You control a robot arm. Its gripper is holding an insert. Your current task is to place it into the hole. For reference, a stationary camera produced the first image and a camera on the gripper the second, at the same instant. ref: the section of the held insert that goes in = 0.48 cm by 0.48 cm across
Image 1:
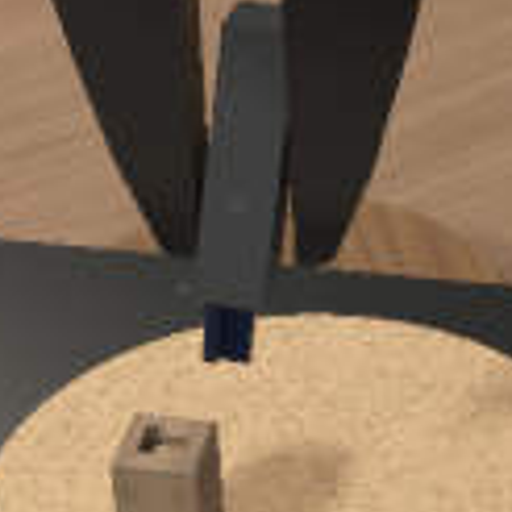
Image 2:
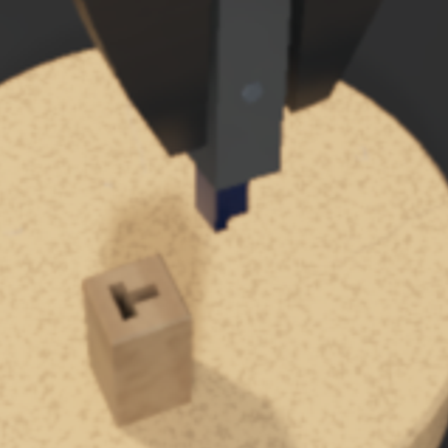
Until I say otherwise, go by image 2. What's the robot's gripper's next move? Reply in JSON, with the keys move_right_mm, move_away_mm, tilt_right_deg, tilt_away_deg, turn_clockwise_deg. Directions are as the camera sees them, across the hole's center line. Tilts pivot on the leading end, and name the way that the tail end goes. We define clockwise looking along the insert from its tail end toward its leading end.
{"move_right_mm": -9.5, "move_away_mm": -0.2, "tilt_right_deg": 0, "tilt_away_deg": -15, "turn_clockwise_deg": 3}
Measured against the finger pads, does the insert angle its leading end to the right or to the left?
Left
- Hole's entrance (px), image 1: (164, 440)
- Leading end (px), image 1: (227, 357)
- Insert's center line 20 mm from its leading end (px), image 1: (249, 176)
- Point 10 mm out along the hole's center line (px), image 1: (157, 366)
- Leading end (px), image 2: (224, 215)
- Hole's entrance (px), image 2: (136, 296)
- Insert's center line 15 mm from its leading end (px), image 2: (227, 95)
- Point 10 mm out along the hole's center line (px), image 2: (134, 243)
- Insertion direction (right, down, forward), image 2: [0.02, 0.62, 0.78]
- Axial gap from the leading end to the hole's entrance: 15 mm
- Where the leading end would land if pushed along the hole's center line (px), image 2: (222, 294)
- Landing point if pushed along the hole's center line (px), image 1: (235, 468)
